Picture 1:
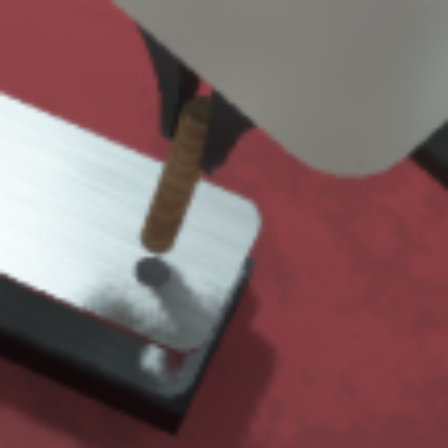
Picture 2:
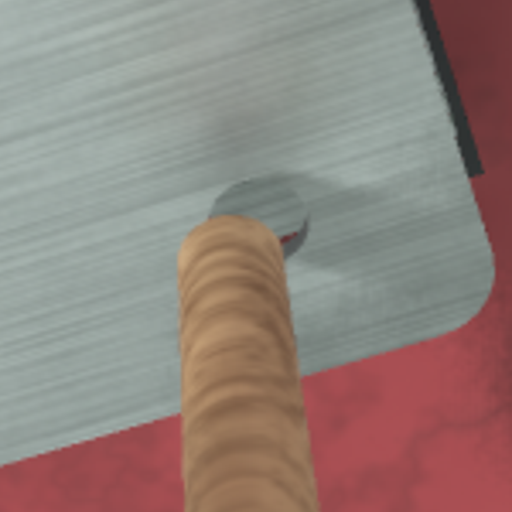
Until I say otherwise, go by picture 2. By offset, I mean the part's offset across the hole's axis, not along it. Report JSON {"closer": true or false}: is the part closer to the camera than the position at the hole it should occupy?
{"closer": true}

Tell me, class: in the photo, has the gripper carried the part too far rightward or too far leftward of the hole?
It has carried it too far leftward.

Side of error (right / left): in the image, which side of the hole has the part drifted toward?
Left

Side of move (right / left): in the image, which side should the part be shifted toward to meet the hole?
Right

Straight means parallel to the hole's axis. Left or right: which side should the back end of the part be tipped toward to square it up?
Left

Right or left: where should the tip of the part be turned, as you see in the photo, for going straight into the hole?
right
